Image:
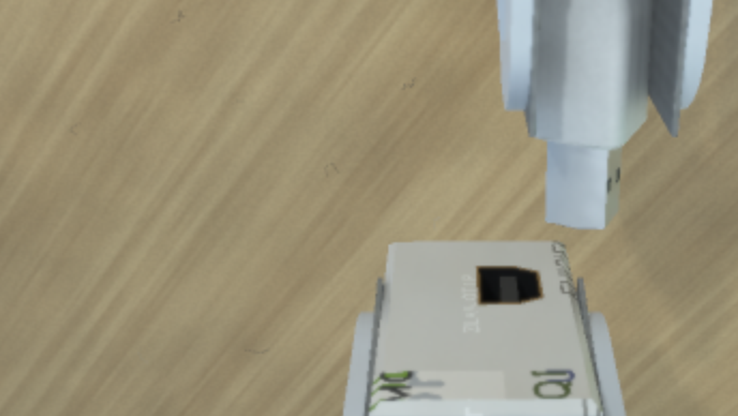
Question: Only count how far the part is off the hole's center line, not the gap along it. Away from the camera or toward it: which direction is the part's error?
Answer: Away from the camera.

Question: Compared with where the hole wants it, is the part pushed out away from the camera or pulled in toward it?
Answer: Pushed out

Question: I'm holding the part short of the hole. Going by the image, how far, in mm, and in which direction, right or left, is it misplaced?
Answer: 9.2 mm, right

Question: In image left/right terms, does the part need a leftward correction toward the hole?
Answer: Yes

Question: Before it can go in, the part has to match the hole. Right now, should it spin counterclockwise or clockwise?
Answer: counterclockwise

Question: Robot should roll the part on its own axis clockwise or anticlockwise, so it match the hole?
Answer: anticlockwise

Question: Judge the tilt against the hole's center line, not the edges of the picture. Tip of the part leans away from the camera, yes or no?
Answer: No

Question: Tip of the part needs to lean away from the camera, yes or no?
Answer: Yes

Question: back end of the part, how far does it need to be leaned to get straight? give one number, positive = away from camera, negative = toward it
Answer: -2°
